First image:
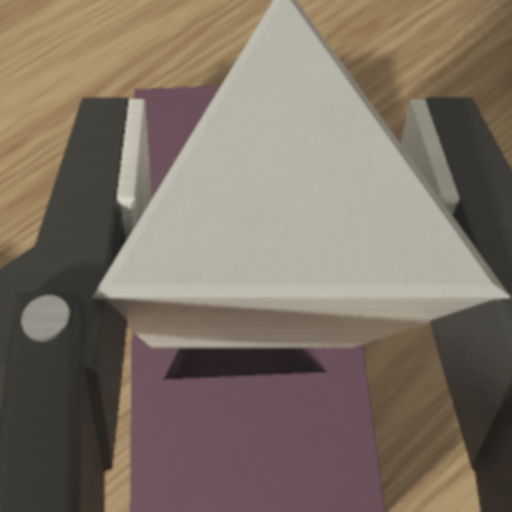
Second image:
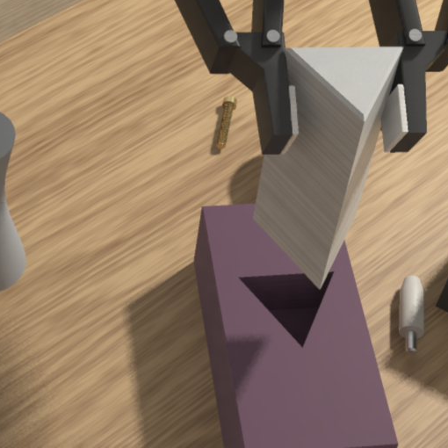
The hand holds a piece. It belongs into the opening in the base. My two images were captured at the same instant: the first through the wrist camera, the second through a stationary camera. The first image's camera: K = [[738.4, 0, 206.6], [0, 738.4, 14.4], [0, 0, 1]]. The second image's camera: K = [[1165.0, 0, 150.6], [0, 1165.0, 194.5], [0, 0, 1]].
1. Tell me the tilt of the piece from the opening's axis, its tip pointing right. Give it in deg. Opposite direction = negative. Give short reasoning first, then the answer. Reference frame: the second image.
Tip at (308, 242)
50 mm back along its center line: (329, 157)
If it were straight, that would be at (331, 163)
The difference has a component of 3.1 px left
At about 2.72 px/mm, that's 3.1 / 2.72 = 1.1 mm
Its tail end leans asin(1.1 / 50) = 1° that way, so its tip points right
=> 1

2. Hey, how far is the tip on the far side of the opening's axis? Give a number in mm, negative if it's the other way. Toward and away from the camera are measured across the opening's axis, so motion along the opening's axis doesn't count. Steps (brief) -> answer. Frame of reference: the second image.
Tip at (308, 242), opening at (291, 298)
Gap along the axis ≈ 43.9 mm
Pushed straight in, it lands at (292, 301)
Its miss has a component of 3.5 px to the near side
Scale that way ≈ 1.9 px/mm
Offset = 3.5 / 1.9 = 1.8 mm
=> -1.8

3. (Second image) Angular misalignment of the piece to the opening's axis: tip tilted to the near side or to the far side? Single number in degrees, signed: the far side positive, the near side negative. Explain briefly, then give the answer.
Tip at (308, 242)
50 mm back along its center line: (329, 157)
If it were straight, that would be at (331, 163)
The difference has a component of 5.5 px to the far side
At about 2.01 px/mm, that's 5.5 / 2.01 = 2.7 mm
Its tail end leans asin(2.7 / 50) = 3° that way, so its tip points to the near side
=> -3

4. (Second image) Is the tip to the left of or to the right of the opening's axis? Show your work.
Tip at (308, 242), opening at (291, 298)
Gap along the axis ≈ 43.9 mm
Pushed straight in, it lands at (292, 301)
Its miss has a component of 1.6 px right
Scale that way ≈ 2.32 px/mm
Offset = 1.6 / 2.32 = 0.7 mm
=> right

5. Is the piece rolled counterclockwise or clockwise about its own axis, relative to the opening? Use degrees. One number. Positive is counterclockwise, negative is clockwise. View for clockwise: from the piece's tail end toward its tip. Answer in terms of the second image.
-2

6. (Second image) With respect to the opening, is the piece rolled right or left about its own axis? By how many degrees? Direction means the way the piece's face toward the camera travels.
left, 2°

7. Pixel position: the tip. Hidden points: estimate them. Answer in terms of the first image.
(250, 286)

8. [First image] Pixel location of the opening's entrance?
(242, 325)

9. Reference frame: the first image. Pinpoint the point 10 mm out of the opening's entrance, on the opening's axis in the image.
(243, 319)

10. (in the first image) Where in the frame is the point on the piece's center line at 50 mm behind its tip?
(266, 246)

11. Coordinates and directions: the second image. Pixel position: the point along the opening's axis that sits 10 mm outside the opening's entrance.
(295, 285)

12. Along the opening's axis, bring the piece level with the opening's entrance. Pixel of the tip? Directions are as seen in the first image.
(242, 317)

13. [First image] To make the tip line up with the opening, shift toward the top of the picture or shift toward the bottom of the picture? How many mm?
down, 2.0 mm

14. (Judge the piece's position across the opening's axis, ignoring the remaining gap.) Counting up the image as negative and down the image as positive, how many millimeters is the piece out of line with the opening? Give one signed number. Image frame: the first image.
-2.0 mm
